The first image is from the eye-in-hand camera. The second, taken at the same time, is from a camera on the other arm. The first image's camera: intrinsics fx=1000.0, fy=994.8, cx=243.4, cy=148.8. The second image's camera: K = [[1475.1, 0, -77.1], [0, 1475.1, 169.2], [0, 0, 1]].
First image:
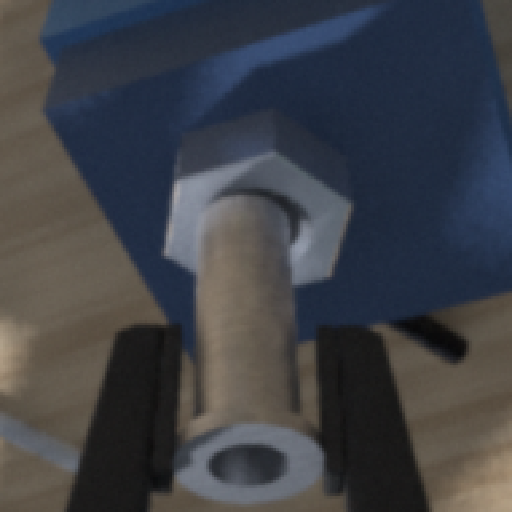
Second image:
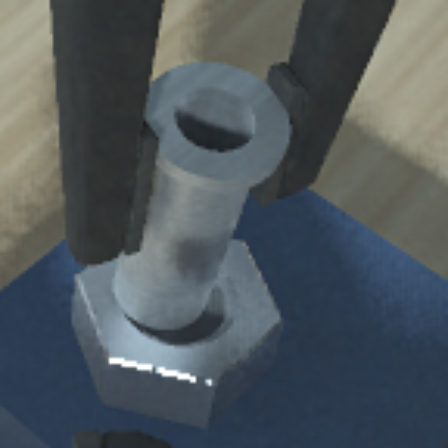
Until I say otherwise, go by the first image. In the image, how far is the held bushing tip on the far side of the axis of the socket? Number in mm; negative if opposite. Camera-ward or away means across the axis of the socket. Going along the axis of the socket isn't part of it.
-2
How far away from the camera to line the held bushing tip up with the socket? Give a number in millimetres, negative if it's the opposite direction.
2
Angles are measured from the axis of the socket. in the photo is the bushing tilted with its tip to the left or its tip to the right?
left
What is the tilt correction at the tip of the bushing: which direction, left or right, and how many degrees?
Right, 2°
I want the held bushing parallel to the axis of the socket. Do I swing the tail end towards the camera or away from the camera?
towards
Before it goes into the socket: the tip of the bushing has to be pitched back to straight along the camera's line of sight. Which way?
Away from the lens
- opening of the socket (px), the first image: (256, 232)
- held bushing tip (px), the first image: (243, 226)
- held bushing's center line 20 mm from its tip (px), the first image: (246, 356)
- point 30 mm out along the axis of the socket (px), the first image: (256, 421)
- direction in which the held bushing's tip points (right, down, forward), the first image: [-0.02, -0.67, 0.74]
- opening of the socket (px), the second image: (178, 297)
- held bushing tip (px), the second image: (160, 288)
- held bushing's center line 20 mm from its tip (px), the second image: (191, 194)
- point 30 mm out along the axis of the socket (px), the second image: (207, 132)
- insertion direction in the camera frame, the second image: [0.03, 0.65, 0.76]
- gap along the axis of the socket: 1 mm
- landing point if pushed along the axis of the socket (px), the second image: (160, 292)
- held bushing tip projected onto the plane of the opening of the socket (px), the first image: (243, 222)
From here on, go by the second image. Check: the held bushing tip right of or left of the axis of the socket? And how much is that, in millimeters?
2 mm left
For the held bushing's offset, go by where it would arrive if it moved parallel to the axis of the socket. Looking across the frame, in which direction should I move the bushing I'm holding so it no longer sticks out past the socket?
To the right.
